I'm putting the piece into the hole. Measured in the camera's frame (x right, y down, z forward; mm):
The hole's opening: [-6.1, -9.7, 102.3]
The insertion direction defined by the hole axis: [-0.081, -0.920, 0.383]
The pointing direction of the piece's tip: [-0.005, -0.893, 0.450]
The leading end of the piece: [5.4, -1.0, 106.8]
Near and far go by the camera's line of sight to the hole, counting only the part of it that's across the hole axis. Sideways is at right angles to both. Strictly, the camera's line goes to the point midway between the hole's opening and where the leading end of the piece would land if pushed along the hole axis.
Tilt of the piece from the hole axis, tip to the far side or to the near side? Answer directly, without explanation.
far side
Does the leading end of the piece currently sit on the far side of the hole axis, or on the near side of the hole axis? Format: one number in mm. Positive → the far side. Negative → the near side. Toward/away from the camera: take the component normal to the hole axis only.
8
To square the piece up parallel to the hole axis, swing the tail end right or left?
right
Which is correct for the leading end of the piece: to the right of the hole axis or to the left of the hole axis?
right
